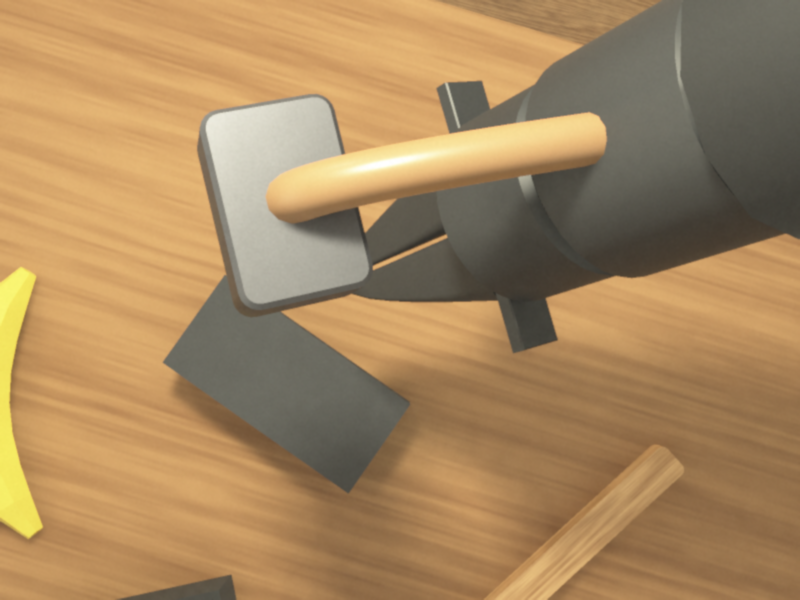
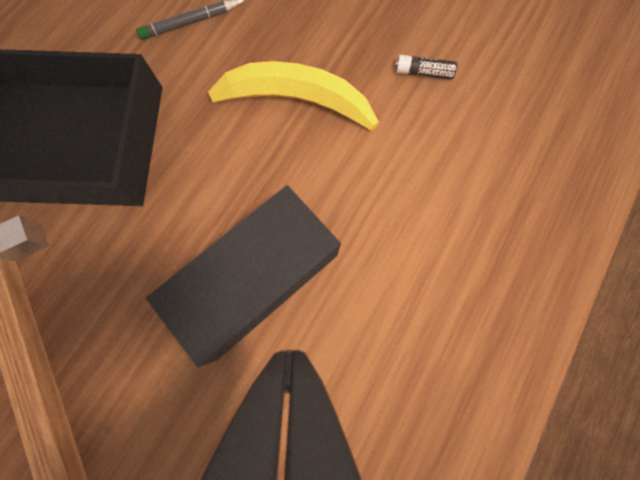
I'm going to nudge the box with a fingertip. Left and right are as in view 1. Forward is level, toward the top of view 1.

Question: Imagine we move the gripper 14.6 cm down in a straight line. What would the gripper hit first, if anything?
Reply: The table
